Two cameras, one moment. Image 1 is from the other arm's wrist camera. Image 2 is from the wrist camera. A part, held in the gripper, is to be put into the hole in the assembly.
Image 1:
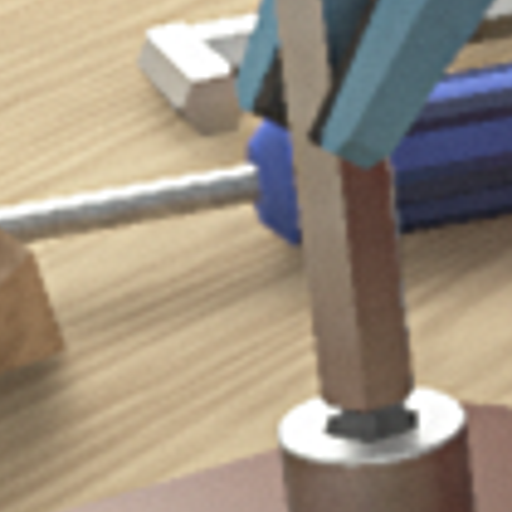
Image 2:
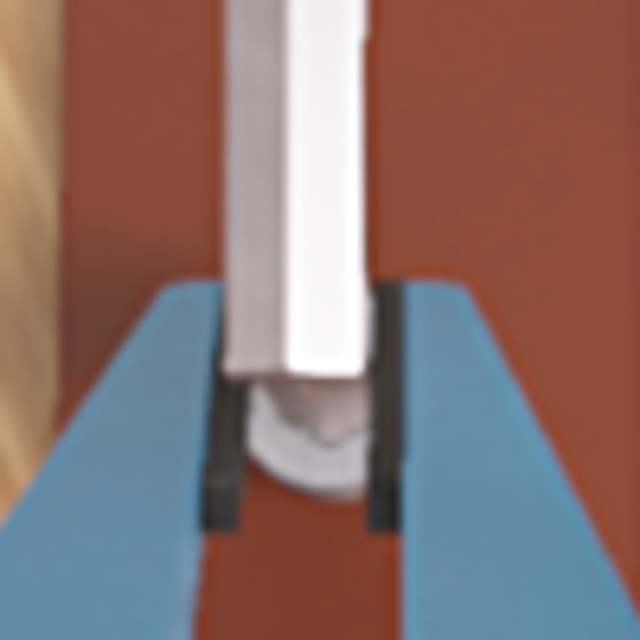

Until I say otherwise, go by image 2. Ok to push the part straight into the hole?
Yes. It's lined up and straight, so guide it straight in.
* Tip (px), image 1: [368, 397]
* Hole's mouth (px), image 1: [371, 422]
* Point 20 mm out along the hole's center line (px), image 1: [346, 206]
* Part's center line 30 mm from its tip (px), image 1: [332, 70]
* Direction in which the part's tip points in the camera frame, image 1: [0.13, 0.95, 0.28]
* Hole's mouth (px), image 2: [329, 389]
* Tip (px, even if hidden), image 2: [330, 387]
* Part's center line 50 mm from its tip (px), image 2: [298, 310]
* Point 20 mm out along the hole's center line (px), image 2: [320, 362]
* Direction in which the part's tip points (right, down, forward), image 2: [0.01, 0.11, 0.99]
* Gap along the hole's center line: 2.3 mm
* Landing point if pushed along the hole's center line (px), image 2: [331, 390]
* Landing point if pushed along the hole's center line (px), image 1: [371, 421]
